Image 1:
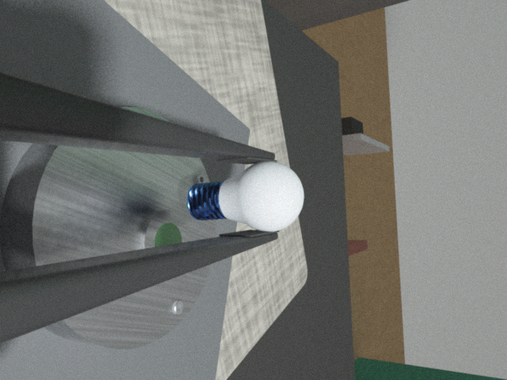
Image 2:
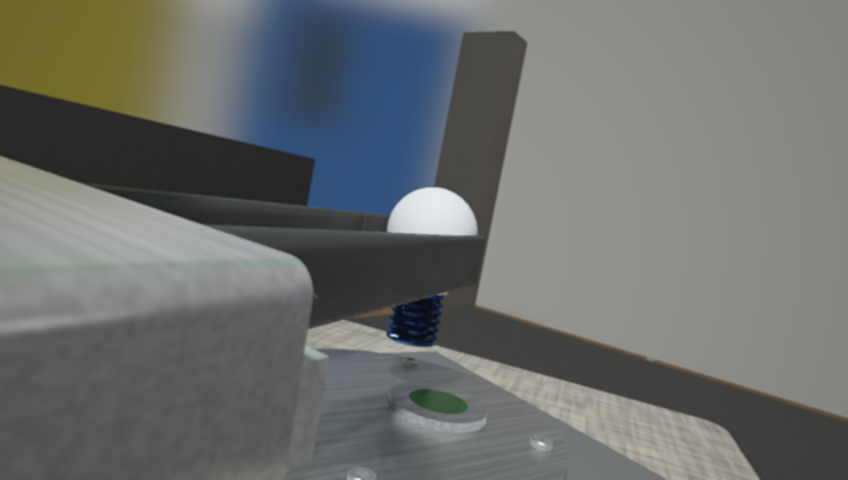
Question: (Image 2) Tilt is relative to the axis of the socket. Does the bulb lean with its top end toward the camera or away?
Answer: away
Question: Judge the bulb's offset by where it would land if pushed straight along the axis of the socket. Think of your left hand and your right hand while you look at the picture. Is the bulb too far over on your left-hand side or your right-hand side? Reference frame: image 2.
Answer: It's too far over on the left-hand side.
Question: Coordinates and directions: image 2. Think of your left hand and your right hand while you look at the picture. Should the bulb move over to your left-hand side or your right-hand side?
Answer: It should move over to the right-hand side.
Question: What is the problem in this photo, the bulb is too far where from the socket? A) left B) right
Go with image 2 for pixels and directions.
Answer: A
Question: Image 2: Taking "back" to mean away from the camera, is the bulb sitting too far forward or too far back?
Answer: too far back
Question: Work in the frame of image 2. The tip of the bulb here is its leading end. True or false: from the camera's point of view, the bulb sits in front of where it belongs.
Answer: False
